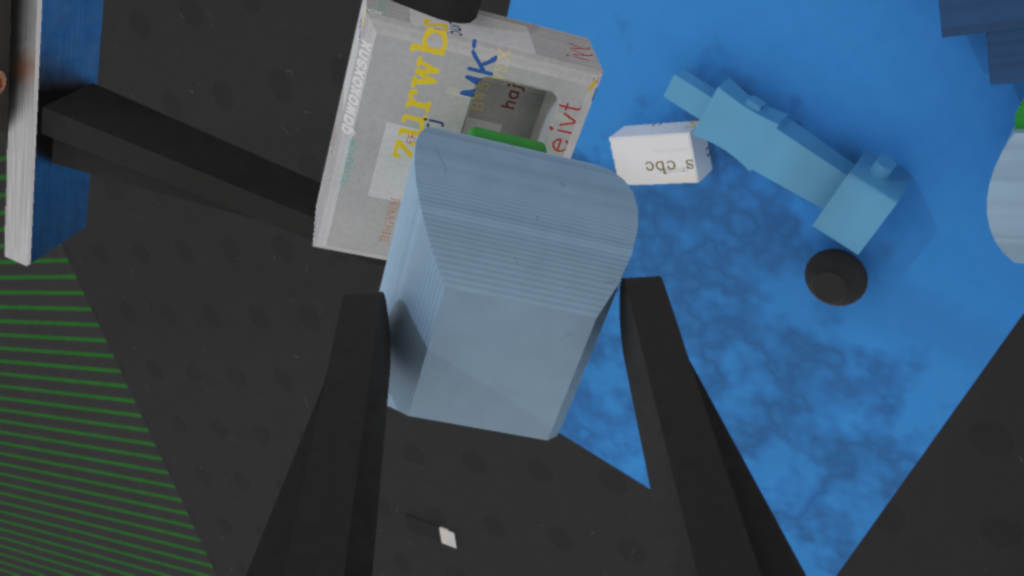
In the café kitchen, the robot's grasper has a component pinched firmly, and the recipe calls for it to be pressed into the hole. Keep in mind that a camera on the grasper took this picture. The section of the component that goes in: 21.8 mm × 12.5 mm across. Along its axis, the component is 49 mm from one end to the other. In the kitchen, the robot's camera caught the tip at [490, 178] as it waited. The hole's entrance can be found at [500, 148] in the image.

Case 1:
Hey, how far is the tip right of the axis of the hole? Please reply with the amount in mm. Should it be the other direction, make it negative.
-2.6

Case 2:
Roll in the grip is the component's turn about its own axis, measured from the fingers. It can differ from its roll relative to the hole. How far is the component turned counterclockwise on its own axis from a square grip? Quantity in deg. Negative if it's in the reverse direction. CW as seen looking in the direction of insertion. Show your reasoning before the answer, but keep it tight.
Across its tip, its midline runs from [462, 172] to [518, 185]
Square in the fingers, that would run from [461, 180] to [519, 177]
So it's rolled about 18° clockwise
Answer: -18

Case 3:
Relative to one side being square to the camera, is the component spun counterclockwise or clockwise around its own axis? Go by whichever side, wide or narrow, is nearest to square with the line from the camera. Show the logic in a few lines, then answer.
Across its tip, its midline runs from [462, 172] to [518, 185]
Square to the camera, that would run from [461, 180] to [519, 177]
So it's rolled about 17° clockwise
Answer: clockwise

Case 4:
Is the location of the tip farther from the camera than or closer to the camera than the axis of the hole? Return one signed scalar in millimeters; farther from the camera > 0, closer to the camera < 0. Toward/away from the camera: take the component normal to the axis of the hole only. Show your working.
Tip at [490, 178], hole at [500, 148]
Gap along the axis ≈ 3.1 mm
Pushed straight in, it lands at [488, 169]
Its miss has a component of 18.4 px farther from the camera
Scale that way ≈ 5.31 px/mm
Offset = 18.4 / 5.31 = 3.5 mm
Answer: +3.5

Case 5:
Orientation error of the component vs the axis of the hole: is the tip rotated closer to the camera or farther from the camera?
farther

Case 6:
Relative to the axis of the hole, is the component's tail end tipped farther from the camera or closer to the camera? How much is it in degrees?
closer, 2°

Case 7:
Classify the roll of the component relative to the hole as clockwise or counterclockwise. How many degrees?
counterclockwise, 2°

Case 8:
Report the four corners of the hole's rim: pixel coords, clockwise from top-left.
[480, 76], [561, 95], [518, 213], [443, 198]

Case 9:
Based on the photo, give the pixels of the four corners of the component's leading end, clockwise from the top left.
[474, 127], [532, 141], [505, 226], [450, 214]

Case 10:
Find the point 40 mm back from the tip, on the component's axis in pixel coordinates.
[497, 324]

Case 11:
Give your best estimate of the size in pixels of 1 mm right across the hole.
6.1

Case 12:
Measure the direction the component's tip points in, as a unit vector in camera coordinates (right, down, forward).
[-0.04, -0.57, 0.82]

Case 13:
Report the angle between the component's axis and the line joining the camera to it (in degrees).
29°
